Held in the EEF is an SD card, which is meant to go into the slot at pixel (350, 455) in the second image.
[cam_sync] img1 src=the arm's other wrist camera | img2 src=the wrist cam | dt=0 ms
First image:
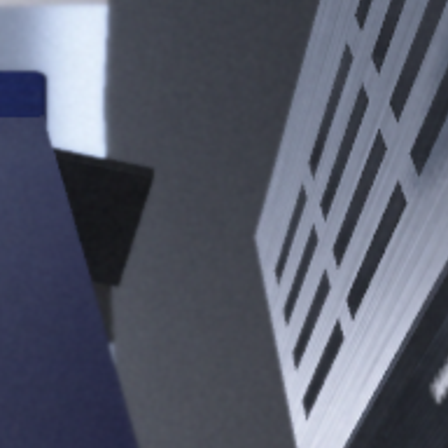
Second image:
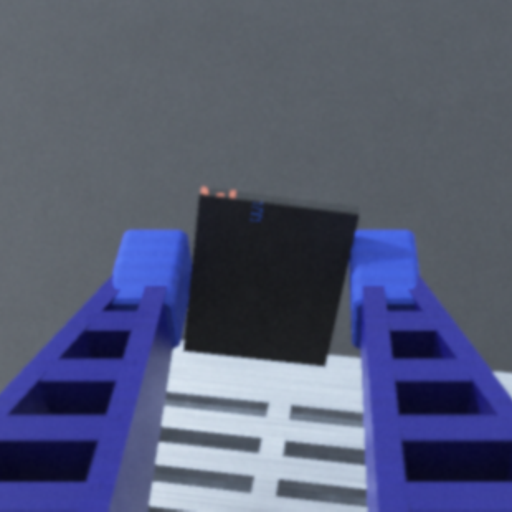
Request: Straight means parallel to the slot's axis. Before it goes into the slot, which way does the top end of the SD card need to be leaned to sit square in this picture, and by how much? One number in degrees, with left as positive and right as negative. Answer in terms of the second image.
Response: 9°

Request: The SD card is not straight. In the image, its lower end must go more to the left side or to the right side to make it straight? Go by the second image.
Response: right

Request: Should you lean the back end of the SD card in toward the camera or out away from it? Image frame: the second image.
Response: toward

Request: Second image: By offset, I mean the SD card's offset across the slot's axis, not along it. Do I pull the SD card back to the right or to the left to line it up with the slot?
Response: right

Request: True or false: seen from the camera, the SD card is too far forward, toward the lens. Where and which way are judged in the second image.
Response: False

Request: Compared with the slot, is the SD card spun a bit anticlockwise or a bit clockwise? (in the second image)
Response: anticlockwise

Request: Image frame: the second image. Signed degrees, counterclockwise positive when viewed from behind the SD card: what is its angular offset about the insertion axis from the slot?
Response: +7

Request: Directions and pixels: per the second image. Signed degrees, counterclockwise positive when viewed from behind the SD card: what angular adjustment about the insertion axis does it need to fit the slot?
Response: -7
